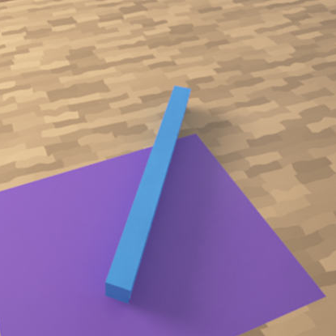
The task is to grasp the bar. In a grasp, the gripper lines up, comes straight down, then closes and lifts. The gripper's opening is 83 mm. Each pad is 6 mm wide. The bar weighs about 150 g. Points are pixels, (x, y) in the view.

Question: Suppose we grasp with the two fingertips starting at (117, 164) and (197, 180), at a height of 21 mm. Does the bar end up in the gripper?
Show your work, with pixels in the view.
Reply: Way in: clear.
The fingers overlap it by 9 mm from their tips.
Width at the pads: 21 mm
Once gripped, the pads press on it about 5° from head-on.
Weight: about 150 g
Center of mass: (155, 174), 2 mm horizontally from the middle of where it's gripped
The pads can hold that.
Answer: Yes.
